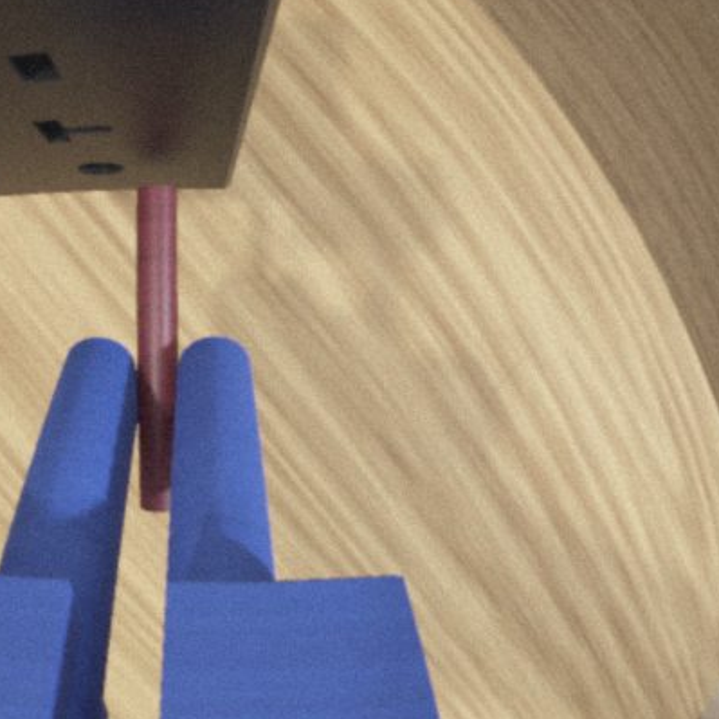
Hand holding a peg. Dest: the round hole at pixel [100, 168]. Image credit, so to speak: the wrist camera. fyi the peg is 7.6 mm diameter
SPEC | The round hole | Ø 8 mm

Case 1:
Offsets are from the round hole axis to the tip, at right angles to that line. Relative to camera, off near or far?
Far
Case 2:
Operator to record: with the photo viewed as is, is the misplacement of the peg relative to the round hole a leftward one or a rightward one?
Rightward
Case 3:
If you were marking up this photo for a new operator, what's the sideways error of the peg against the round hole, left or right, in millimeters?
Right, 10.3 mm
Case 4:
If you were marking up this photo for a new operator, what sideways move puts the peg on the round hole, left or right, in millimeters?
Left, 10.3 mm
